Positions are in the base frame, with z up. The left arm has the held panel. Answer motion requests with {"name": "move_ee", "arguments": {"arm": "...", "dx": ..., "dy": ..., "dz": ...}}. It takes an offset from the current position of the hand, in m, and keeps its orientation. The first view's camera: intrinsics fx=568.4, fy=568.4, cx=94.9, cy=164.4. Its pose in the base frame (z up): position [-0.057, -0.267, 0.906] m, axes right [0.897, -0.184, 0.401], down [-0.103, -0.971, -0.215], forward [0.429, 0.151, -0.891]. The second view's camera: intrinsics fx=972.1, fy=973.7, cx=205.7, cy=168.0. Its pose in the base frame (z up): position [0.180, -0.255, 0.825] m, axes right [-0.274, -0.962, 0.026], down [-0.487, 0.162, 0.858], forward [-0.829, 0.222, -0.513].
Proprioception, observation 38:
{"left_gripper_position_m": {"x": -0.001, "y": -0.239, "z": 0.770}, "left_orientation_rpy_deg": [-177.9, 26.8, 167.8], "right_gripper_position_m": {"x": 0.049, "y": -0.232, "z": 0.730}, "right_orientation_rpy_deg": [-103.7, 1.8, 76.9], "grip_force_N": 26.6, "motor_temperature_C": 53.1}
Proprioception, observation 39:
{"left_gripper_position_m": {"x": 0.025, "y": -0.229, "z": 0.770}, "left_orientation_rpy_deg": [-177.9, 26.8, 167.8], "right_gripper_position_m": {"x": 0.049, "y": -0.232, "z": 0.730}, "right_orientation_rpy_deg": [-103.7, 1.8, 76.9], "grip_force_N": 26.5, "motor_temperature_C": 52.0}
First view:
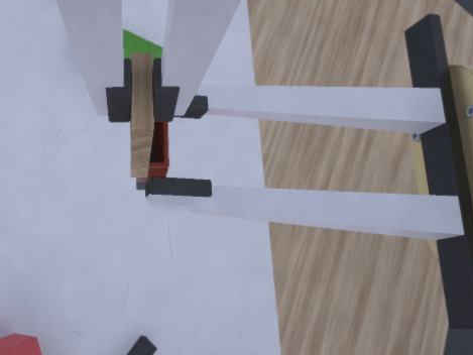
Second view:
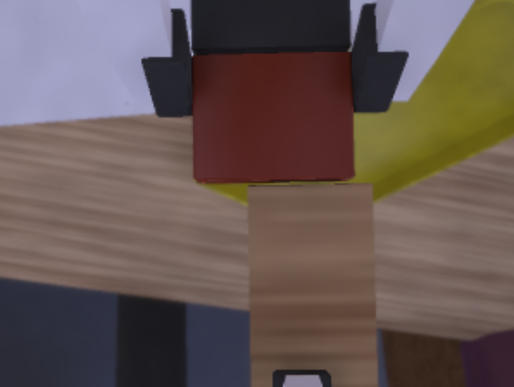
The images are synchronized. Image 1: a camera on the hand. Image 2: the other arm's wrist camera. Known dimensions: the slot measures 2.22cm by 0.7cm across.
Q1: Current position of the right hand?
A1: {"x": 0.049, "y": -0.232, "z": 0.730}
